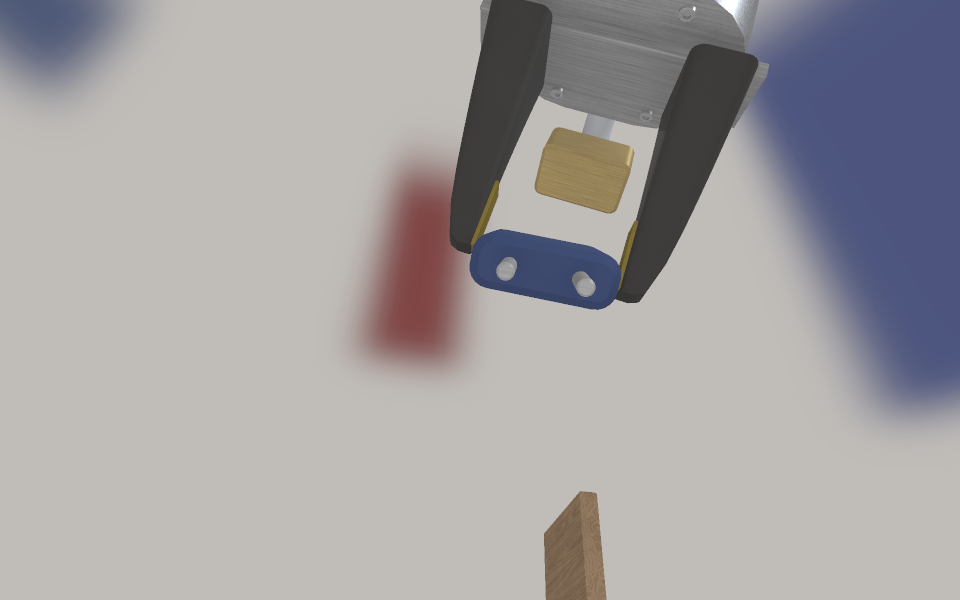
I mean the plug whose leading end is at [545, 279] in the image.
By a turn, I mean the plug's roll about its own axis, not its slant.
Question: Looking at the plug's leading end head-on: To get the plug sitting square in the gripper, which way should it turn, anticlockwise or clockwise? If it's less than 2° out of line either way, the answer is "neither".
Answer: clockwise
